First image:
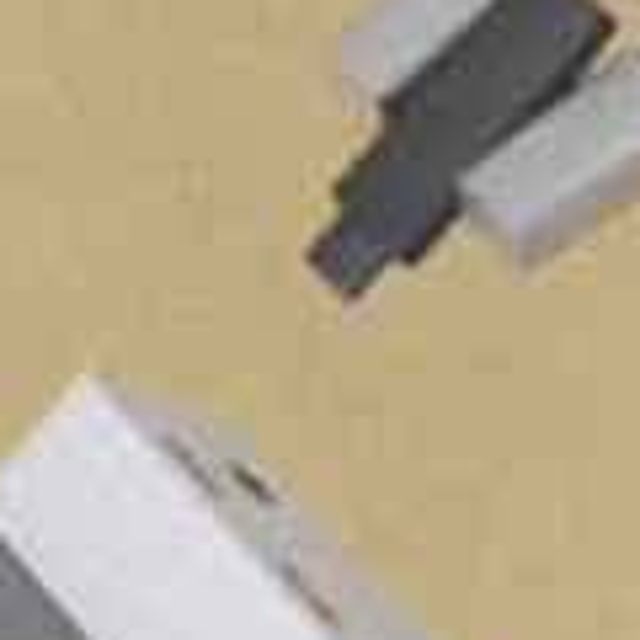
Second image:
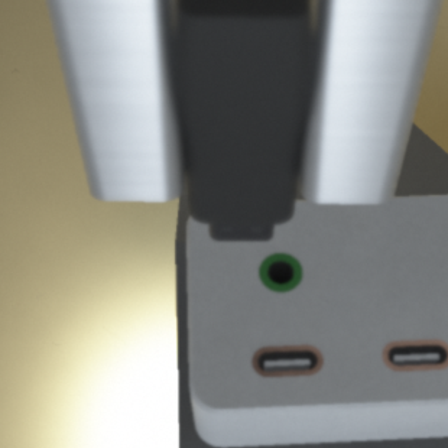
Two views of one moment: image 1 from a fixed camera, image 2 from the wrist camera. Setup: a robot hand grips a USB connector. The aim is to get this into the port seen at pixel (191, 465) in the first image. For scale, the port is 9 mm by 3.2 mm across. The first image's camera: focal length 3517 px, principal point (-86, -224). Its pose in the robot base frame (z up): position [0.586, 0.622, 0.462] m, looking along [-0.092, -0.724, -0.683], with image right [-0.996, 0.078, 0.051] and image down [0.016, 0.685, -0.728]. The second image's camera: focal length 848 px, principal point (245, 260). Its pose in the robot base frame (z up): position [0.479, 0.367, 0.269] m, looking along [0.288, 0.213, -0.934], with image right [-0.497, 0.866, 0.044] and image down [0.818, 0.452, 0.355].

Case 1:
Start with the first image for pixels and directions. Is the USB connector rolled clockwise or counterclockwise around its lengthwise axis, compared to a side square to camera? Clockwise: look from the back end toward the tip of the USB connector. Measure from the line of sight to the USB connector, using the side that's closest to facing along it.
Clockwise

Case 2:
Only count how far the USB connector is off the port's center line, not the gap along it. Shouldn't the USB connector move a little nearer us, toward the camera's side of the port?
Yes

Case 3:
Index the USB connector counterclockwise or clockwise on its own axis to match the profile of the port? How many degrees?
3° counterclockwise

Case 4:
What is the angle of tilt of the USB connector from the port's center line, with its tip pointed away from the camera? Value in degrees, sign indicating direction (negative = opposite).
0

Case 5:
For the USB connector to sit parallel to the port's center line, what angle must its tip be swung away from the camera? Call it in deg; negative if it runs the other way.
0

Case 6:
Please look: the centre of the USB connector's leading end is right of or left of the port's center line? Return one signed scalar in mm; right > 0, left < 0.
-2.1
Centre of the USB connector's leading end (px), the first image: (326, 280)
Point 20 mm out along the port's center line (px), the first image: (315, 324)
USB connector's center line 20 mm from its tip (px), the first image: (448, 141)
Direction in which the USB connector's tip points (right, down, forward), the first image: [-0.64, 0.76, 0.12]
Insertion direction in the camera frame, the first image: [-0.64, 0.76, 0.12]
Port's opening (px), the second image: (287, 361)
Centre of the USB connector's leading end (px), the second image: (241, 233)
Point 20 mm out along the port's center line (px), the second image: (296, 305)
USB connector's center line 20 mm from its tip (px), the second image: (242, 143)
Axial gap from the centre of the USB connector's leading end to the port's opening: 22.6 mm
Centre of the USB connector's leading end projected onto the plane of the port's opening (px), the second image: (240, 305)
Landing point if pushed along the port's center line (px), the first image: (191, 436)
